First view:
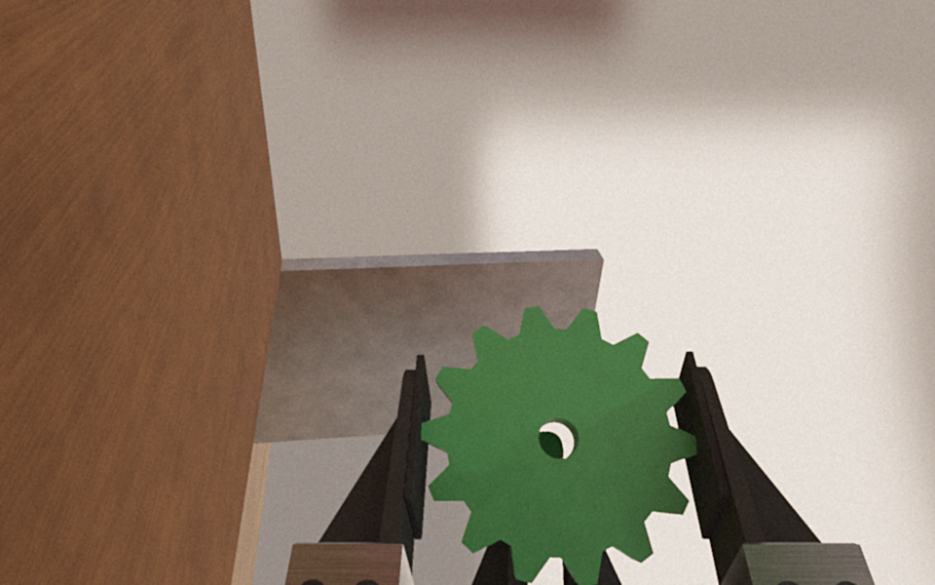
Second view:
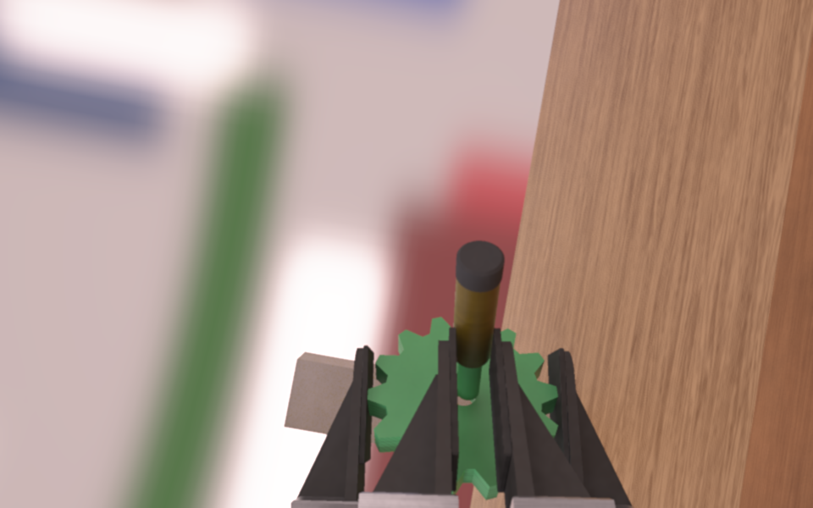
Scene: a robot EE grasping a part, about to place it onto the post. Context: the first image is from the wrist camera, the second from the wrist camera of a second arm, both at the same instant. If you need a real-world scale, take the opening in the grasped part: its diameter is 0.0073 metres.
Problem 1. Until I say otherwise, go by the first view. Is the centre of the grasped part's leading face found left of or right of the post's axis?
right
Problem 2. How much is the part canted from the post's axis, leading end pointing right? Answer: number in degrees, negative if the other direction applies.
-2
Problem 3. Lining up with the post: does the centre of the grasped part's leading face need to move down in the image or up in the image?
down
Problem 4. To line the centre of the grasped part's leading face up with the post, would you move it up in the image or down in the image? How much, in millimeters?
down, 0.6 mm
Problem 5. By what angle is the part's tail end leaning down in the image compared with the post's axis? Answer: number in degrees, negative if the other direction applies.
0
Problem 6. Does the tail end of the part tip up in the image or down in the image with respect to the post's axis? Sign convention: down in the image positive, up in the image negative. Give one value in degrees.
0
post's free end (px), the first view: [548, 446]
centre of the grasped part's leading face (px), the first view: [554, 441]
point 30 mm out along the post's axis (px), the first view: [559, 432]
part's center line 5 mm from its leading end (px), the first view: [556, 439]
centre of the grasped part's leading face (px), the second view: [462, 392]
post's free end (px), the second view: [467, 390]
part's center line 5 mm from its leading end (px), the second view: [461, 402]
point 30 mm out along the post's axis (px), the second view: [462, 442]
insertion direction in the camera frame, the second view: [-0.03, -0.68, -0.74]
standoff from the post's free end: 2.5 mm
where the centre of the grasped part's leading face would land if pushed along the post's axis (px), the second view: [463, 388]
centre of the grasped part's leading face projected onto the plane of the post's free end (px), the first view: [553, 442]
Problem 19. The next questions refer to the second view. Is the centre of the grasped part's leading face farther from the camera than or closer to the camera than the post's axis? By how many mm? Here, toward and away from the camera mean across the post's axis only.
farther, 0.5 mm
